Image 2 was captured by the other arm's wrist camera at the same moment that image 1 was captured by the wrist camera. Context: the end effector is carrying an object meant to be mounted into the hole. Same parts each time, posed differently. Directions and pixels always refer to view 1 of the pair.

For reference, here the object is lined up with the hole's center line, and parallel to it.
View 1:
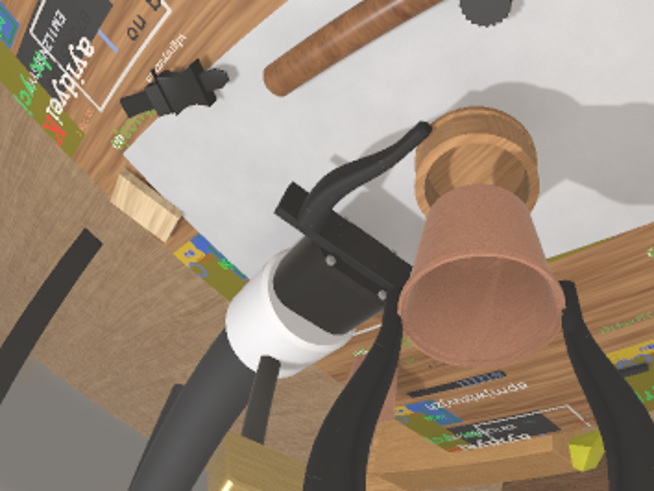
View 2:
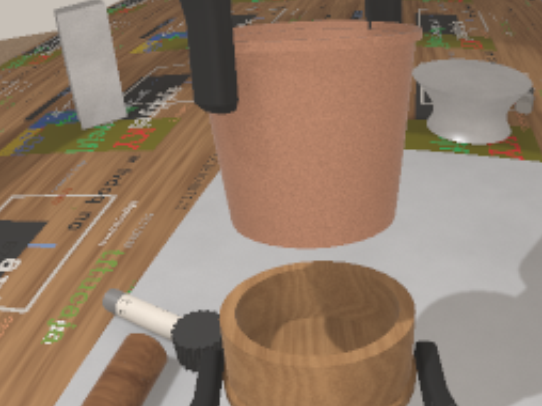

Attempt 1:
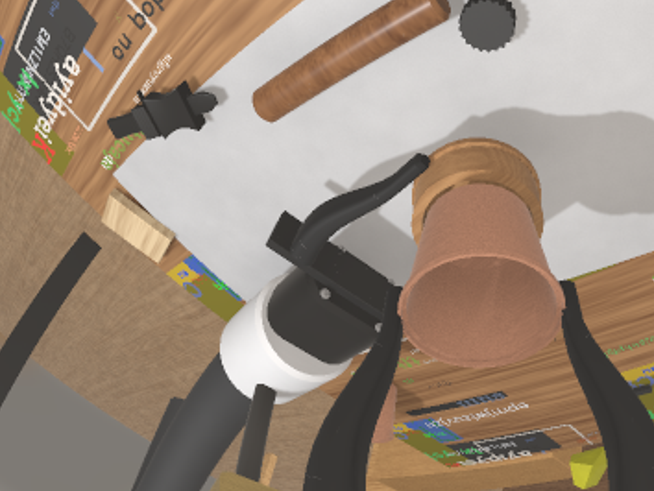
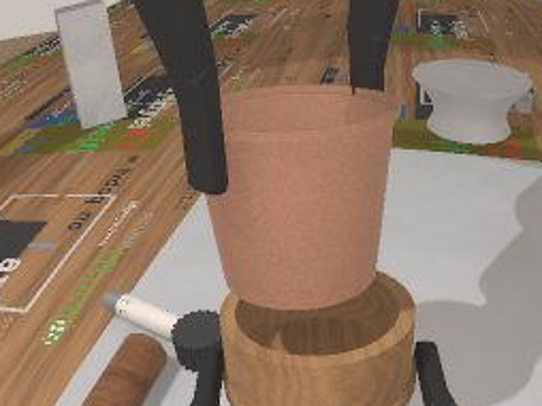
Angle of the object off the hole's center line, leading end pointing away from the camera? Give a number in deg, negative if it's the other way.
0
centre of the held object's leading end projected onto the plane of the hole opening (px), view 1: (478, 215)

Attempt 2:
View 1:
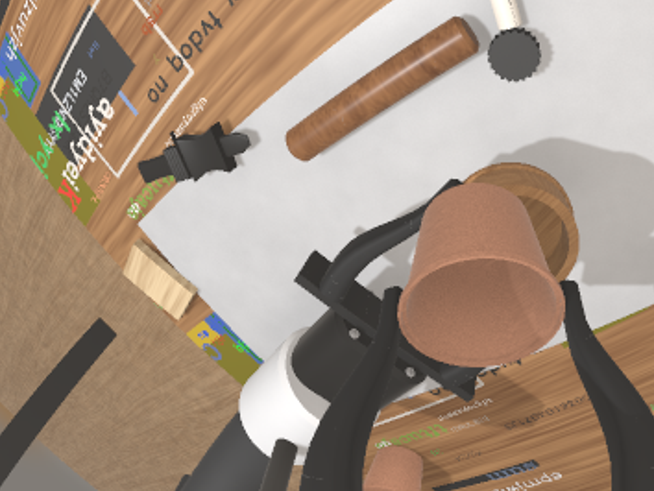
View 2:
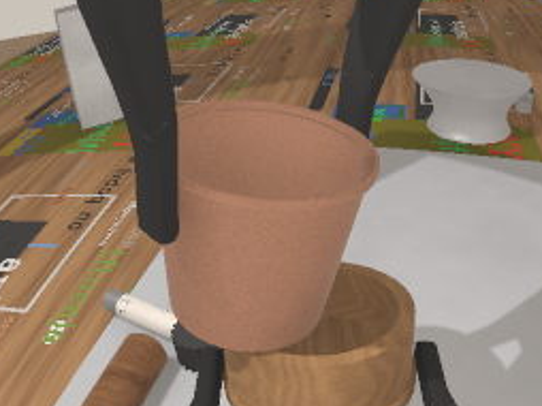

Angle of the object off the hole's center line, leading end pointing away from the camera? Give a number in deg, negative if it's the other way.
-14
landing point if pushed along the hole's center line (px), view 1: (475, 222)

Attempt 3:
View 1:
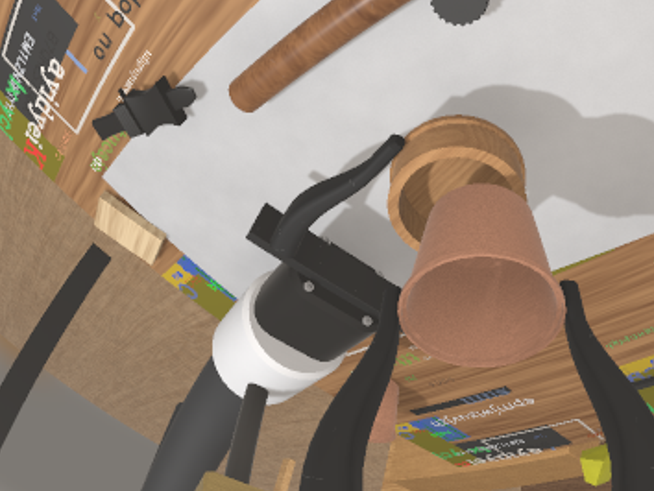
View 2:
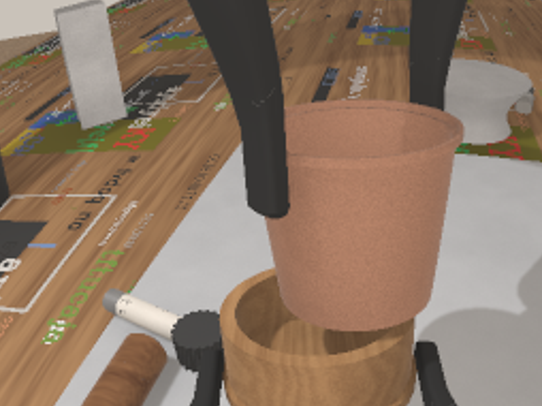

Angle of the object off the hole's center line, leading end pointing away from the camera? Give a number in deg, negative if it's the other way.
0
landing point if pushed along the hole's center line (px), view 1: (480, 221)
